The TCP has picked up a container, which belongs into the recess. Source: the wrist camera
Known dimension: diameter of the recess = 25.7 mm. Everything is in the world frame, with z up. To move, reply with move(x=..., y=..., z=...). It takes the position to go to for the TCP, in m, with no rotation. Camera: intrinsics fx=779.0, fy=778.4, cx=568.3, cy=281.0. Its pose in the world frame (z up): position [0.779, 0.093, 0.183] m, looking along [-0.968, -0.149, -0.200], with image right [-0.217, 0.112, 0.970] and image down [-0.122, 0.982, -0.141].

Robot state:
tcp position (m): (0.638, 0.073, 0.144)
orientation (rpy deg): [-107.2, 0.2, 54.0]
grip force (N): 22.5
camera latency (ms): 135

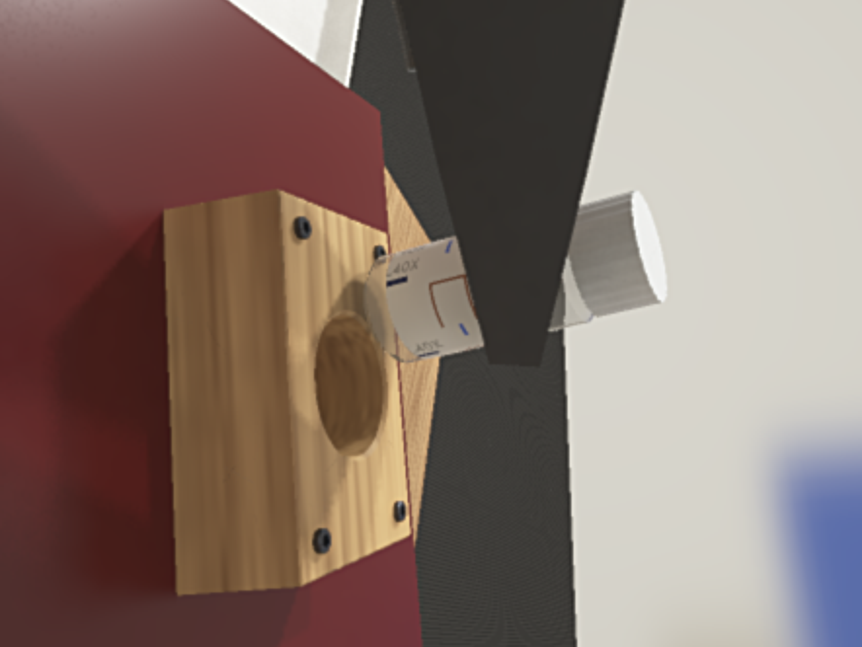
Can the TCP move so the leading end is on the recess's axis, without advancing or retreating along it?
move(x=0.648, y=0.087, z=0.144)
